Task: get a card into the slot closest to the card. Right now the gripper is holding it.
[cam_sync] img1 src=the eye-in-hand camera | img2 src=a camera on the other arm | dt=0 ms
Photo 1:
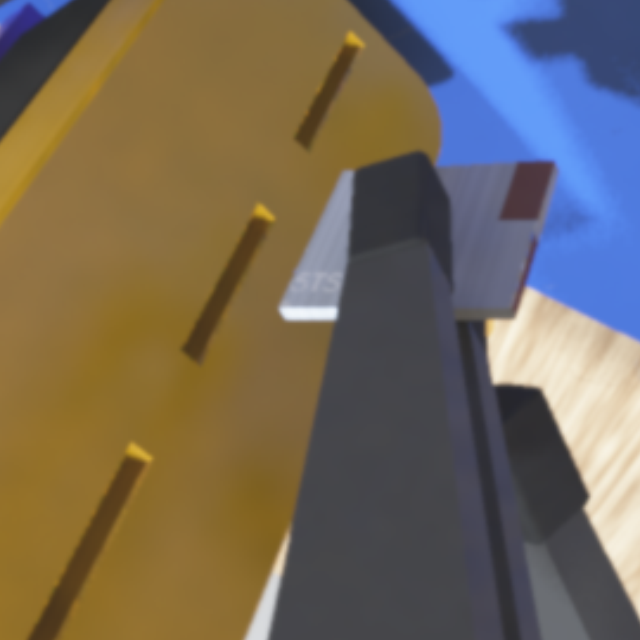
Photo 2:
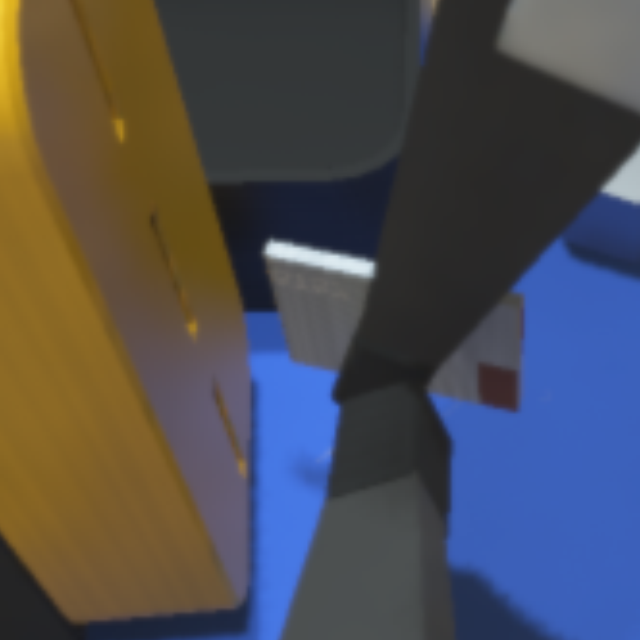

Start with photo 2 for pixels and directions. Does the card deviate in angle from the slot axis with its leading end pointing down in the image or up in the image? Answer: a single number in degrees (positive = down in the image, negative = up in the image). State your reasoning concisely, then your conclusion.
Leading end at [280, 305]
30 mm back along its center line: [505, 353]
If it were straight, that would be at [511, 286]
The difference has a component of 64.8 px down in the image
At about 7.83 px/mm, that's 64.8 / 7.83 = 8.3 mm
Its rear end leans asin(8.3 / 30) = 16° that way, so its leading end points up in the image
Final answer: -16

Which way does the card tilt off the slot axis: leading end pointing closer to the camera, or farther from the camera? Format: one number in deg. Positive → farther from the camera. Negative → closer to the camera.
12

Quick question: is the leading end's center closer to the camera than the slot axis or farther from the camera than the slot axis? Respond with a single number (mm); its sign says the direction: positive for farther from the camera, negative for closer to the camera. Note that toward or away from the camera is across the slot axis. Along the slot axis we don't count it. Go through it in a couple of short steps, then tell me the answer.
Photo 2: leading end at [280, 305], slot at [175, 276]
Photo 1: leading end at [314, 241], slot at [230, 280]
Let g be the gap along the axis, d the offset away from photo 2's camera, and s the offset downward in photo 2
s ≈ 4.7 mm
In photo 2 it looks 12.8 mm out along the axis: 0.98 g + 0.19 d = 12.8
In photo 1 it looks -1.0 mm across the axis (down is positive): -0.95 d + 0.3 s = -1.0
Solving: g = 12.6 mm, d = 2.5 mm
Final answer: 2.5

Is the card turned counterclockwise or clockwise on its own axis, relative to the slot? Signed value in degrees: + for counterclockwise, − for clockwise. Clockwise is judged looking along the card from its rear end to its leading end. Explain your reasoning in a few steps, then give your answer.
Across its leading end, its midline runs from [277, 311] to [283, 298]
Matched to the slot, that would run from [277, 311] to [283, 298]
So it's rolled about 0°
Final answer: 0

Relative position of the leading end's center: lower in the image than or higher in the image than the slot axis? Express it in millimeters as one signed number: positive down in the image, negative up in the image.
4.7

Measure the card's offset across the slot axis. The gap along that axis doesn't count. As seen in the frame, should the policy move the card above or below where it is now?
Above
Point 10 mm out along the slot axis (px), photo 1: [277, 263]
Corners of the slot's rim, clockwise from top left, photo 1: [259, 207], [272, 219], [199, 362], [183, 349]
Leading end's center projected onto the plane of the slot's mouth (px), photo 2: [182, 313]
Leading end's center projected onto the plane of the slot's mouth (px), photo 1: [256, 263]
